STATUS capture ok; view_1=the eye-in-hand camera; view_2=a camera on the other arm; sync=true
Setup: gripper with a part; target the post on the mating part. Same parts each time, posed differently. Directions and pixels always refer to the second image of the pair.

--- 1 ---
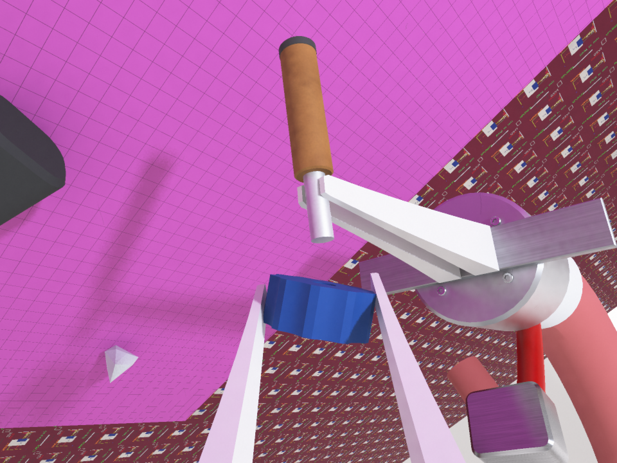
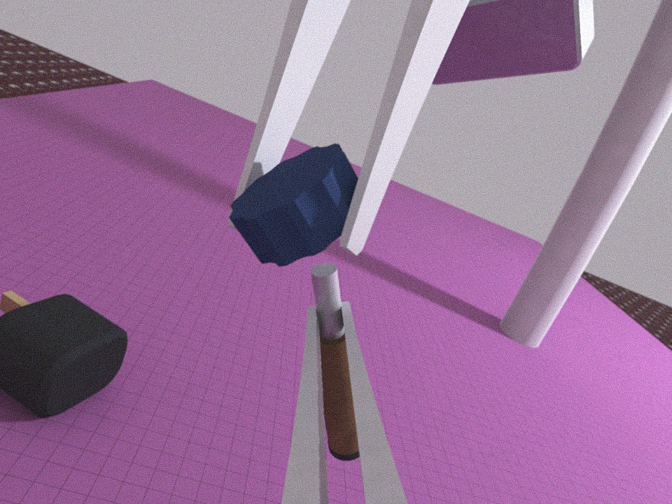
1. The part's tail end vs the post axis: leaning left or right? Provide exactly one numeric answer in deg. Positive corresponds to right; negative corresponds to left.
-22

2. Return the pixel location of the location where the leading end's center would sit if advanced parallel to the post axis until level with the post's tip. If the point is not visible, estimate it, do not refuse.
(318, 269)

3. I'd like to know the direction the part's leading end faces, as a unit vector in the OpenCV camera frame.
[0.46, 0.76, 0.45]

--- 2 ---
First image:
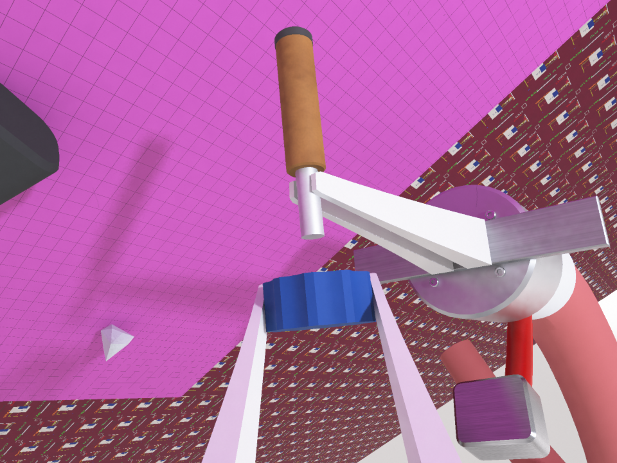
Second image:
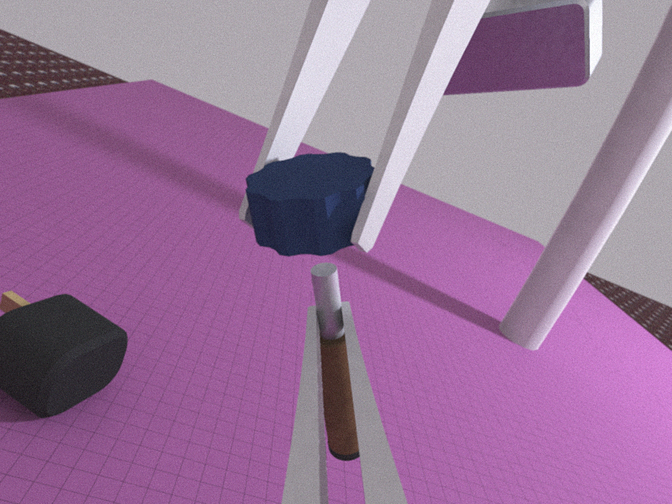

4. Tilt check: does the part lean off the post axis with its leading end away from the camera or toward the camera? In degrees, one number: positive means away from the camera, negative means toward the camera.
0

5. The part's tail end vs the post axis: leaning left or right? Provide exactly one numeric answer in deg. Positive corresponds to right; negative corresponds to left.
0

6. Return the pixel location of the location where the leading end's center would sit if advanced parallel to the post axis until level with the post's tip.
(323, 269)

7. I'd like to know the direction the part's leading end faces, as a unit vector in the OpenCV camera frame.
[0.10, 0.87, 0.49]
